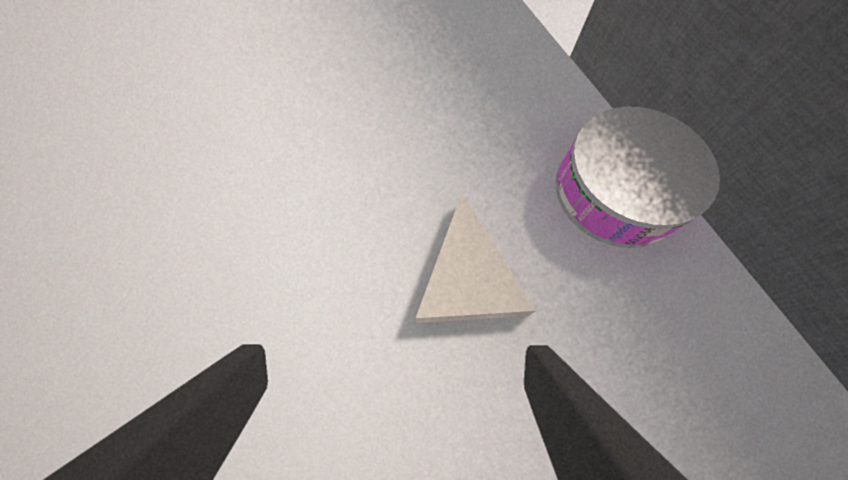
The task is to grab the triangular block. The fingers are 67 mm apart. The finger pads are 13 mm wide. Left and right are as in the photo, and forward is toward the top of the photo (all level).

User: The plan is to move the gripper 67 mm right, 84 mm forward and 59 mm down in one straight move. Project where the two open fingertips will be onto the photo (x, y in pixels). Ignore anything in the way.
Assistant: (476, 196) and (610, 196)

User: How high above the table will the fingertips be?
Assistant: 58 mm

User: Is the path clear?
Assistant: Yes.

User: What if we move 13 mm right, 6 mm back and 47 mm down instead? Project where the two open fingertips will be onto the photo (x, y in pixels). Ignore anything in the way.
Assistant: (350, 392) and (529, 393)

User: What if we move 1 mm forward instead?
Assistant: (267, 361) and (524, 362)

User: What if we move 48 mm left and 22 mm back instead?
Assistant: (48, 463) and (331, 464)

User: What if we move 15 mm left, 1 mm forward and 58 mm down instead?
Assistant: (288, 371) and (451, 372)

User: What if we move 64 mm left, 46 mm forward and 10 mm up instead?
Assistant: (55, 194) and (290, 194)

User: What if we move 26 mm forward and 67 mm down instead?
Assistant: (335, 315) and (480, 316)

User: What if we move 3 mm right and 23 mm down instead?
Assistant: (304, 370) and (513, 371)

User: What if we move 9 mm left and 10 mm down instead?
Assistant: (248, 368) and (483, 369)
